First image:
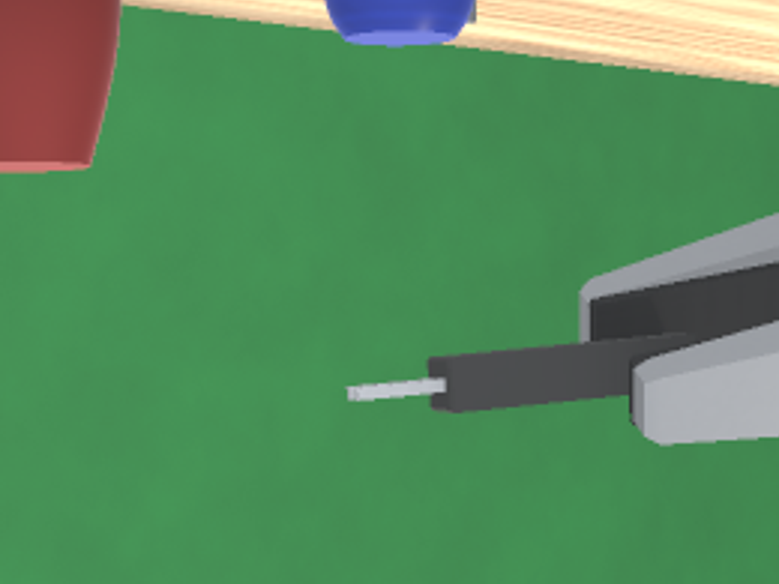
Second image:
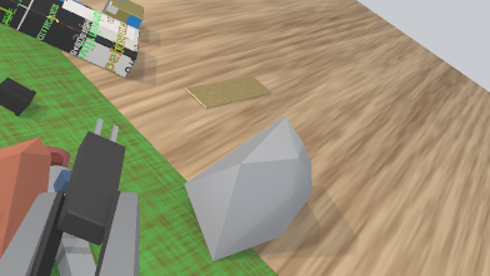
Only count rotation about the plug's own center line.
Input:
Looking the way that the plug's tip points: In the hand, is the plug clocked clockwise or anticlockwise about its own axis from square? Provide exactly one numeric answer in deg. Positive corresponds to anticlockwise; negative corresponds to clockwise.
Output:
-30
